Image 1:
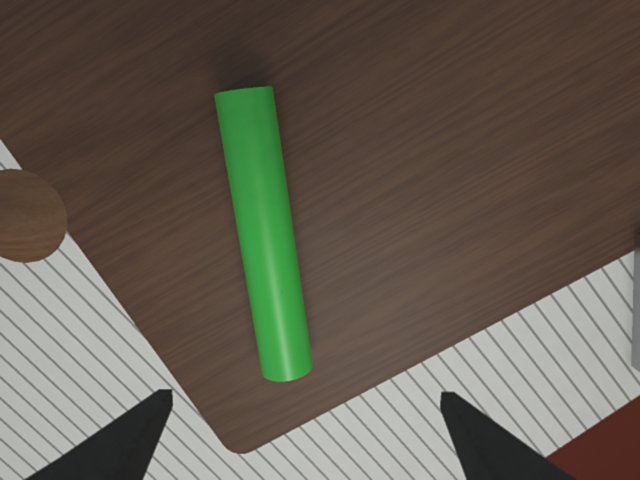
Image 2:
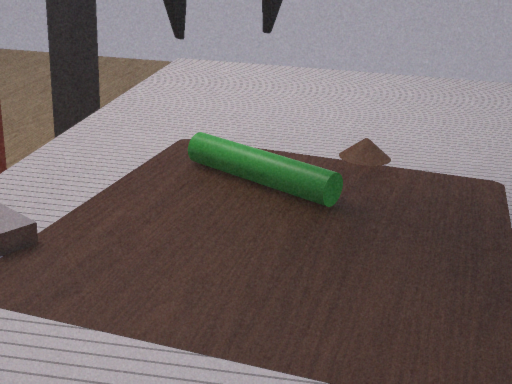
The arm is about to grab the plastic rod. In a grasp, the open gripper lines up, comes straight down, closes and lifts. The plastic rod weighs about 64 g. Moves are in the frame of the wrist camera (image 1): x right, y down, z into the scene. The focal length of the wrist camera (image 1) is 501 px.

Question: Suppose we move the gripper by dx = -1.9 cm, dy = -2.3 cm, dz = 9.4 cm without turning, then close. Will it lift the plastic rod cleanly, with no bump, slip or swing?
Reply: Yes.

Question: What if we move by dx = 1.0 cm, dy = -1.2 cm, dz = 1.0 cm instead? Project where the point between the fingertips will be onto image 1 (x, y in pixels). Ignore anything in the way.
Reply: (339, 350)

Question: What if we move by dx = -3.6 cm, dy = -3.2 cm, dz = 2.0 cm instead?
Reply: (200, 284)
